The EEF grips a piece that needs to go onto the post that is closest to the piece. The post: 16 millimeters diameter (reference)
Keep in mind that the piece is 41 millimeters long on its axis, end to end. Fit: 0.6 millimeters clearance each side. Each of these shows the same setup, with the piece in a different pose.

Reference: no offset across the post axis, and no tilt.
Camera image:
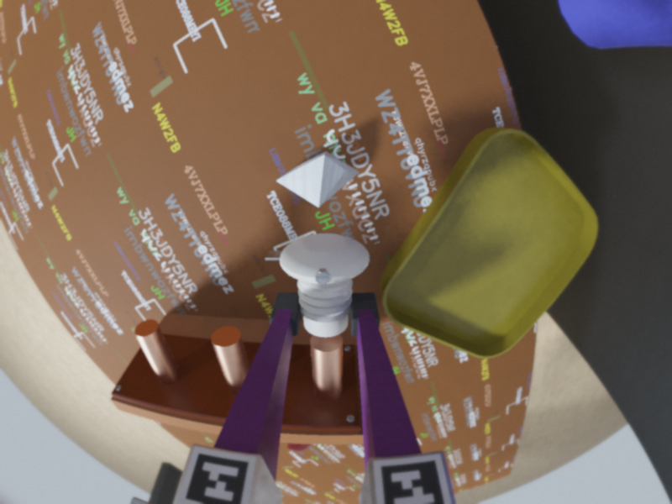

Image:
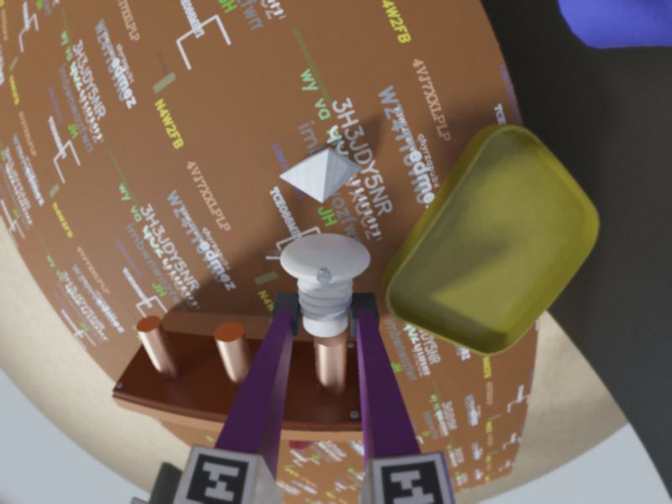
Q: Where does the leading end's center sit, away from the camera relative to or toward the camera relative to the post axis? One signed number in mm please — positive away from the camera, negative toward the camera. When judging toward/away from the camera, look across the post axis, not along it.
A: -1

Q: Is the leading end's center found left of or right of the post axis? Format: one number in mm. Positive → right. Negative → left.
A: -2

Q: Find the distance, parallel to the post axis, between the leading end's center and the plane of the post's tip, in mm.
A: 9 mm

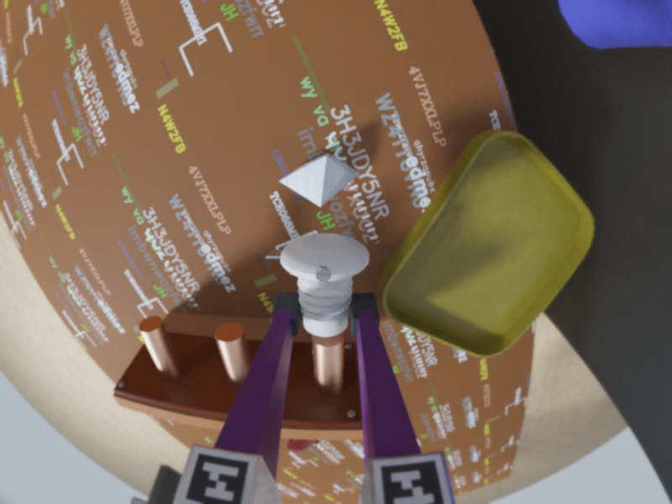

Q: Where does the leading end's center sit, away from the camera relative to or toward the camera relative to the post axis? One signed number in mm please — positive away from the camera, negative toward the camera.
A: -4

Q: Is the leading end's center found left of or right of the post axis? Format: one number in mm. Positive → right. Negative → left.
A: -1

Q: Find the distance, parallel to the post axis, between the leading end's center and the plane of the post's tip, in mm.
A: 12 mm

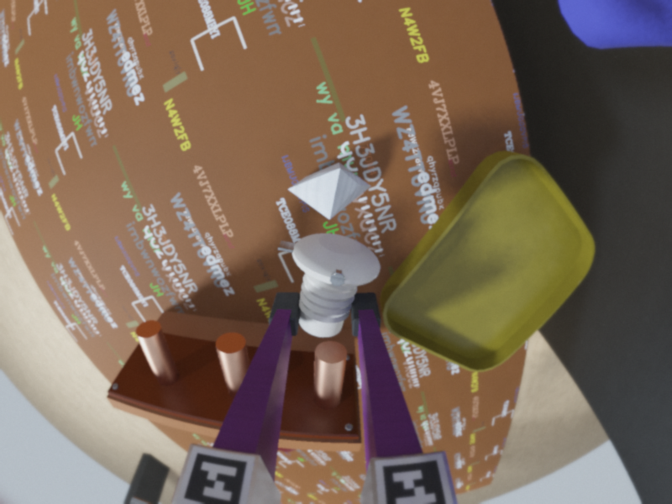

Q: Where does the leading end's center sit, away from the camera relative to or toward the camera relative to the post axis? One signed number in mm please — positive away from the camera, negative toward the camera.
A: 1

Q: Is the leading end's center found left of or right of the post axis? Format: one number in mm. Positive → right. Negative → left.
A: -6

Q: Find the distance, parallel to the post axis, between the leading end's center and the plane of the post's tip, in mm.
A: 18 mm

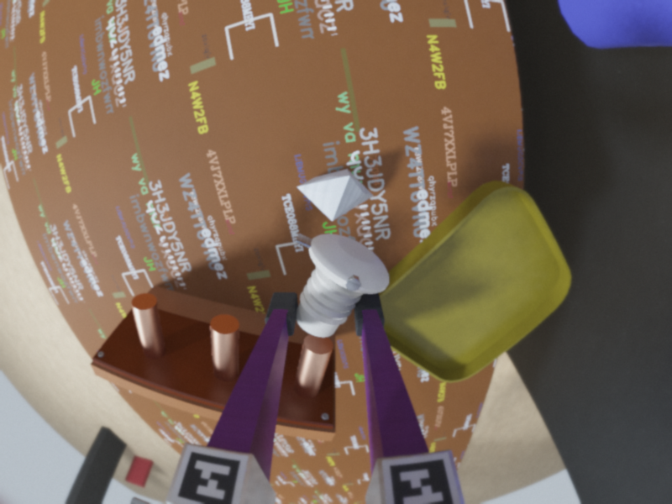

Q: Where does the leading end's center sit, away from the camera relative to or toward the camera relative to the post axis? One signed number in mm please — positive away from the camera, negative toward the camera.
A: -10

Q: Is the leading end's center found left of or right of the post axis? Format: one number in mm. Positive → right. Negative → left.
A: -4

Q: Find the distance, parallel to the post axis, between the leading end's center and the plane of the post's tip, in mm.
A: 23 mm

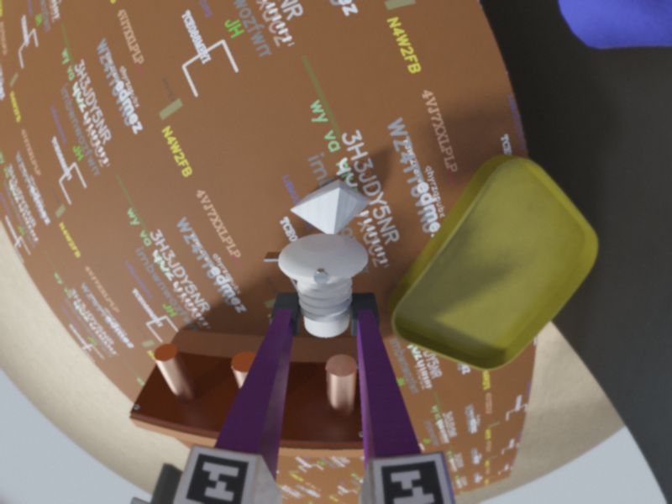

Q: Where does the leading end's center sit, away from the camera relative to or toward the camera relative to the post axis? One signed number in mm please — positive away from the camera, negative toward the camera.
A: 1

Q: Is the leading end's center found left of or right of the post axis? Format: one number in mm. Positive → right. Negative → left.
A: -7

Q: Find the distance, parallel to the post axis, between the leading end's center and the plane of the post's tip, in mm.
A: 29 mm

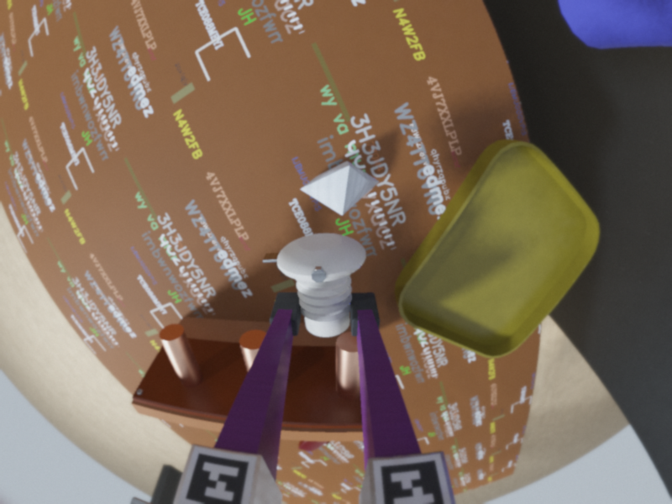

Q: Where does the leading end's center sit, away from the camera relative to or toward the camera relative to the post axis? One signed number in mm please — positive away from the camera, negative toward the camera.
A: -6

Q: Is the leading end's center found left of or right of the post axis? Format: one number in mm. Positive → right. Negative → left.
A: -12

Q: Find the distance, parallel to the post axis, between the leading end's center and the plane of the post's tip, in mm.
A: 18 mm

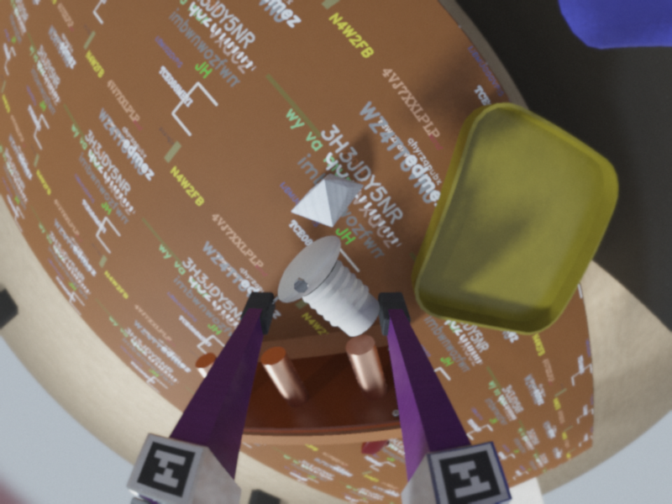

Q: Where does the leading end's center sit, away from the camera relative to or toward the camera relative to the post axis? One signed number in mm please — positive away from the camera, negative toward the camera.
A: -11

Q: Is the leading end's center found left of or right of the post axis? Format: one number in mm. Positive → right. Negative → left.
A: 6

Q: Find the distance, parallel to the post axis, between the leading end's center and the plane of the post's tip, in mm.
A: 25 mm
